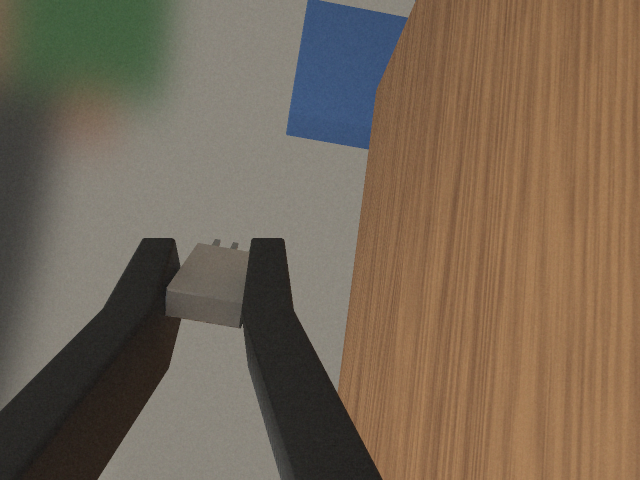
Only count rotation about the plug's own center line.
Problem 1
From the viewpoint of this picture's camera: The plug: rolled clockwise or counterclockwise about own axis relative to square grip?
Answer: clockwise
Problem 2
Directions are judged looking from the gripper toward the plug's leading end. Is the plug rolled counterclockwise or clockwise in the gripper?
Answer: clockwise
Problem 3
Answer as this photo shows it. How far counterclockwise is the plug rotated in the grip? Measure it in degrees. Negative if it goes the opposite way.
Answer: -10
